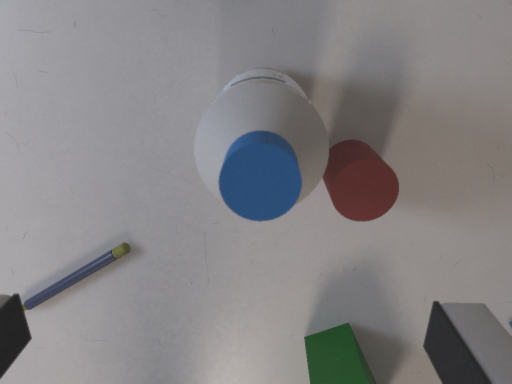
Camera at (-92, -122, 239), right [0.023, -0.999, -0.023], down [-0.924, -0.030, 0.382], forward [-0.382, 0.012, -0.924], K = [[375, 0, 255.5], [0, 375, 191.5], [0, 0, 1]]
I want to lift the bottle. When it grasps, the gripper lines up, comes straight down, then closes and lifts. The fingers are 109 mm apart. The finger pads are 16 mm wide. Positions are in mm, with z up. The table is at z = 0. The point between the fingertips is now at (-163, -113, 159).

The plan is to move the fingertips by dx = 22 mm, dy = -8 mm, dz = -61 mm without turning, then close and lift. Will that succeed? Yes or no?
Yes

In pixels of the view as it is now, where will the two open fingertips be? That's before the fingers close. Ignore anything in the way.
(125, 168) and (397, 171)

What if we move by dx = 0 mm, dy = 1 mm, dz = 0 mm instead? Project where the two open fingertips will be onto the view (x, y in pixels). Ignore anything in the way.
(24, 316) and (425, 323)

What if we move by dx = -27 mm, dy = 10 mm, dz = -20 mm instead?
(49, 336) and (361, 343)

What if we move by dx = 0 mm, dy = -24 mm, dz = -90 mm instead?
(181, 192) and (403, 195)
